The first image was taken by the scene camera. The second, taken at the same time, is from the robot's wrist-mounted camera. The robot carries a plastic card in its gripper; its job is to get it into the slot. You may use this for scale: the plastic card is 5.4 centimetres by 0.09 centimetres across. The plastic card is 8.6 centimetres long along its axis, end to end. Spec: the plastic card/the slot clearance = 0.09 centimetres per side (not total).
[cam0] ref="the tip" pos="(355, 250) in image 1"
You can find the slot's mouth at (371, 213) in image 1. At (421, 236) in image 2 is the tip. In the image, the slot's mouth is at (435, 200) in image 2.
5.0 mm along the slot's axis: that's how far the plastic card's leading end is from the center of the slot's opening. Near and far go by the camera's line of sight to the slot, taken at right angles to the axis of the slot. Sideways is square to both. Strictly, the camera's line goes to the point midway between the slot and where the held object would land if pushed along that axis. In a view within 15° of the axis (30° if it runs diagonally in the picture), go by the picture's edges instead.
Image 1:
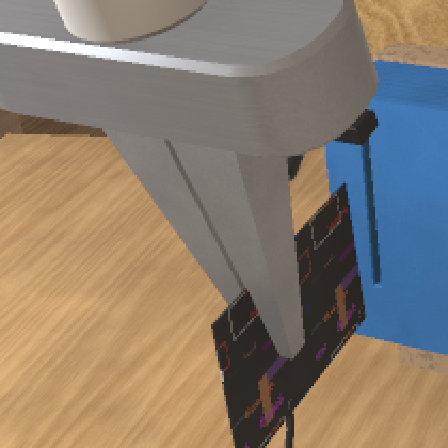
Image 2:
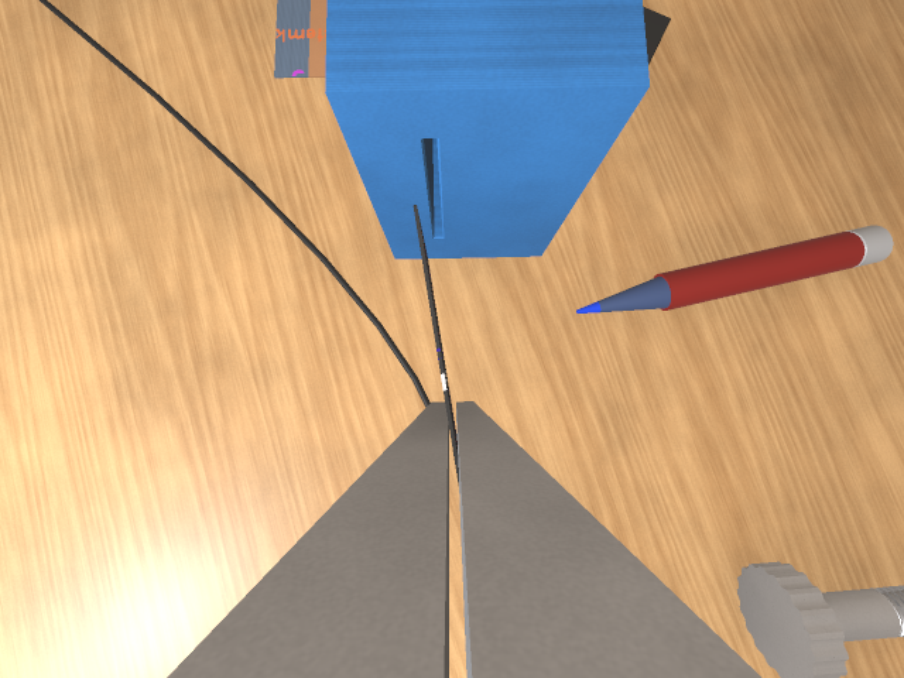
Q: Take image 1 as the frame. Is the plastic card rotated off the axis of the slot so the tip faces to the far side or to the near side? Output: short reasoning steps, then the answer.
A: Tip at (355, 250)
50 mm back along its center line: (285, 333)
If it were straight, that would be at (265, 317)
The difference has a component of 6.0 px to the near side
At about 2.19 px/mm, that's 6.0 / 2.19 = 2.7 mm
Its back end leans asin(2.7 / 50) = 3° that way, so its tip points to the far side
So: far side
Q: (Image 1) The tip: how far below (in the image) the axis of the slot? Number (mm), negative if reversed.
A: 7.3
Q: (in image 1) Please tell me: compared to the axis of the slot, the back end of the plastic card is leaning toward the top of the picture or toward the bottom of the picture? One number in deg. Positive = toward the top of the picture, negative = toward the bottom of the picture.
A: -9
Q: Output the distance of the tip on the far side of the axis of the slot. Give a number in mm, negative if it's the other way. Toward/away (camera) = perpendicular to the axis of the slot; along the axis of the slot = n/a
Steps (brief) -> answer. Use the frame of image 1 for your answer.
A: Image 1: tip at (355, 250), slot at (371, 213)
Image 2: tip at (421, 236), slot at (435, 200)
Let g be the gap along the axis, d the offset away from image 1's camera, and s the offset downward in image 1
s ≈ 7.3 mm
In image 1 it looks 11.8 mm out along the axis: 0.68 g + 0.73 d - 0.01 s = 11.8
In image 2 it looks -4.2 mm across the axis (right is positive): -0.77 d + 0.64 s = -4.2
Solving: g = 5.1 mm, d = 11.5 mm
So: 11.5
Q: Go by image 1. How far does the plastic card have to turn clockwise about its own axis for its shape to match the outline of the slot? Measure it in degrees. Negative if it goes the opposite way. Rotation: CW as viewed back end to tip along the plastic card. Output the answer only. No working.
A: 0
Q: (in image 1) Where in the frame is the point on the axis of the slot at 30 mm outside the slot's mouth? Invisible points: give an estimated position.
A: (319, 249)
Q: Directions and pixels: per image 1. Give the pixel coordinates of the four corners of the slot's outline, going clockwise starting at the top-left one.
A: (361, 137), (368, 138), (381, 286), (374, 285)
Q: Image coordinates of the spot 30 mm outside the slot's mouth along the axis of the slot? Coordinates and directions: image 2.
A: (437, 309)
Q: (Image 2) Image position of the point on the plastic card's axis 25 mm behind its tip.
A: (435, 318)
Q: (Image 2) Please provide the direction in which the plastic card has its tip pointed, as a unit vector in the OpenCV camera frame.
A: [-0.16, -0.99, 0.04]
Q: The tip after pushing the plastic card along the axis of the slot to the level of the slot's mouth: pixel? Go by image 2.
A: (421, 220)
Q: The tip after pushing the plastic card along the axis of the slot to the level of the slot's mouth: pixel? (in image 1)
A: (363, 244)
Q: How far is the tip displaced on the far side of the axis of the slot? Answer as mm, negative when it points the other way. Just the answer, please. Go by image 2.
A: 13.1
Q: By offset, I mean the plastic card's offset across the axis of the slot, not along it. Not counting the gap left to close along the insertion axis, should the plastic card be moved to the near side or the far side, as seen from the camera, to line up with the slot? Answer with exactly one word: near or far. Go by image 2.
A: near
